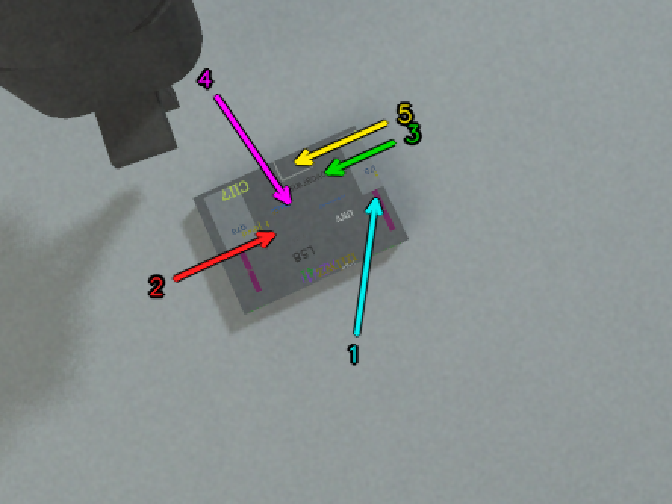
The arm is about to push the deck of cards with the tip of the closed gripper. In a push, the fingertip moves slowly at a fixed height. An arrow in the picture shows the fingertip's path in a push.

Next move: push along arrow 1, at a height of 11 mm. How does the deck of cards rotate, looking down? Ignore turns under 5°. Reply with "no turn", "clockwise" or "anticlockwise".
anticlockwise

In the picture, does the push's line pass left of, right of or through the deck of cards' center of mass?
Right of it

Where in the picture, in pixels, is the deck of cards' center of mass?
(300, 220)

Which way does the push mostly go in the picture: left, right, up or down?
up

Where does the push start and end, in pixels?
From (356, 333) to (375, 200)
